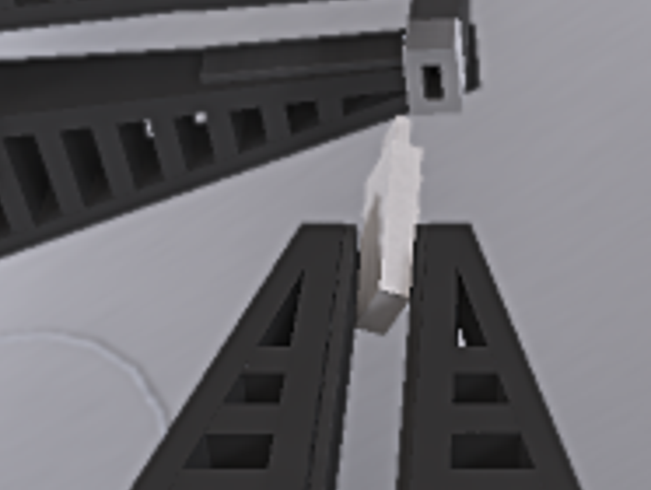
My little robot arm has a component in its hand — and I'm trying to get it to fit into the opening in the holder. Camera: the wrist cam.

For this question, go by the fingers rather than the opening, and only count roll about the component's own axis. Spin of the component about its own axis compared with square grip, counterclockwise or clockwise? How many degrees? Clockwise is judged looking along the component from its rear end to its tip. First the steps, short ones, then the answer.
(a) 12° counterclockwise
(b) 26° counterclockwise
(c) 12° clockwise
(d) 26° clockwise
Across its tip, its midline runs from x=389, y=127 to x=404, y=132
Square in the fingers, that would run from x=389, y=129 to x=404, y=129
So it's rolled about 26° clockwise
Answer: d

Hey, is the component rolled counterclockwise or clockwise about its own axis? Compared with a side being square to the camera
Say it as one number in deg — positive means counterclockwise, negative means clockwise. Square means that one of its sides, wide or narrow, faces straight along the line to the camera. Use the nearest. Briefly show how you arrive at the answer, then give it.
Across its tip, its midline runs from x=389, y=127 to x=404, y=132
Square to the camera, that would run from x=389, y=128 to x=404, y=130
So it's rolled about 19° clockwise
Answer: -19

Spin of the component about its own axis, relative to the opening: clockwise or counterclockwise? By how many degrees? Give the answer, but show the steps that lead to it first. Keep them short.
Across its tip, its midline runs from x=389, y=127 to x=404, y=132
Matched to the opening, that would run from x=389, y=129 to x=404, y=129
So it's rolled about 30° clockwise
Answer: Clockwise, 30°

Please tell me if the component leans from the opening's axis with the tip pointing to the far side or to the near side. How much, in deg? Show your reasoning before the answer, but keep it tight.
Tip at x=397, y=129
20 mm back along its center line: x=386, y=265
If it were straight, that would be at x=379, y=243
The difference has a component of 21.9 px to the far side
At about 7.29 px/mm, that's 21.9 / 7.29 = 3.0 mm
Its rear end leans asin(3.0 / 20) = 9° that way, so its tip points to the near side
Answer: Near side, 9°

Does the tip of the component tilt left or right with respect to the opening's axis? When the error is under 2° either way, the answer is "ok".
Left

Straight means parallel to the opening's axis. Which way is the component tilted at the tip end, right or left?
Left
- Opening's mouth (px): x=432, y=82
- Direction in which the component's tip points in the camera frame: [-0.01, -0.74, 0.67]
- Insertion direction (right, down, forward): [0.01, -0.62, 0.78]
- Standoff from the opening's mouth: 9.1 mm
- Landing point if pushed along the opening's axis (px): x=403, y=85
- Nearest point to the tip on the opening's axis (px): x=427, y=126
